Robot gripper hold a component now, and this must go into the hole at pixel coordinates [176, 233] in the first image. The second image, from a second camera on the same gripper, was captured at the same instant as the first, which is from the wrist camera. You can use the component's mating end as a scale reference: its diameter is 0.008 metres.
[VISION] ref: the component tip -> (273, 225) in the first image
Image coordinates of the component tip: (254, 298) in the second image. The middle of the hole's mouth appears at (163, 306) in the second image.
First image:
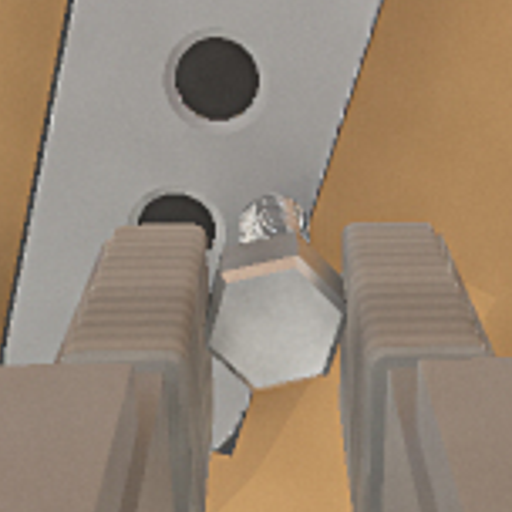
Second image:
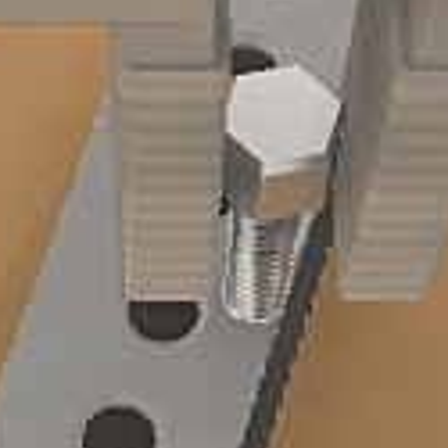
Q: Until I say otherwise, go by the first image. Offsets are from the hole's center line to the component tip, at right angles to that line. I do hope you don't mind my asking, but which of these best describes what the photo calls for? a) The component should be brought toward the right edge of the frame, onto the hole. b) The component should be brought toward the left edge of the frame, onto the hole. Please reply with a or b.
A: b
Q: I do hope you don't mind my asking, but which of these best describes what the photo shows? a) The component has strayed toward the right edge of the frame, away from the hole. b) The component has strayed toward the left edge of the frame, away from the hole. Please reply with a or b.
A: a
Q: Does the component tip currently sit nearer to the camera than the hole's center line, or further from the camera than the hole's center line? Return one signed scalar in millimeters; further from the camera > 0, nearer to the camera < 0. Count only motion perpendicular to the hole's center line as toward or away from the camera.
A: -2.3
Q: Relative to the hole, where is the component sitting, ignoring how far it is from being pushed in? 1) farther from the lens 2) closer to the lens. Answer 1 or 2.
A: 2
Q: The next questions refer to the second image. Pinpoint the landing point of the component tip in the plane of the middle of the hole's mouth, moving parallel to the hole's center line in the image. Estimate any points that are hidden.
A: (254, 299)
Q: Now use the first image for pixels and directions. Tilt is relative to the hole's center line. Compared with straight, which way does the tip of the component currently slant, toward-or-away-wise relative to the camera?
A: Away from the camera
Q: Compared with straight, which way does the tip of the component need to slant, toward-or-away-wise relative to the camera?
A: Toward the camera
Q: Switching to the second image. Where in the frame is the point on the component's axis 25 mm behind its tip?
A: (276, 143)
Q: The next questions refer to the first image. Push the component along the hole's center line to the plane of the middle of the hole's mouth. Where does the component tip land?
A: (273, 224)
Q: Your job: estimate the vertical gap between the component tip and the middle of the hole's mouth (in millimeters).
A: 0.3 mm
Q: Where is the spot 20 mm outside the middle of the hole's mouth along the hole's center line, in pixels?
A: (161, 309)
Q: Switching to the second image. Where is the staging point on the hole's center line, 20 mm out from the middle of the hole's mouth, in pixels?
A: (166, 196)
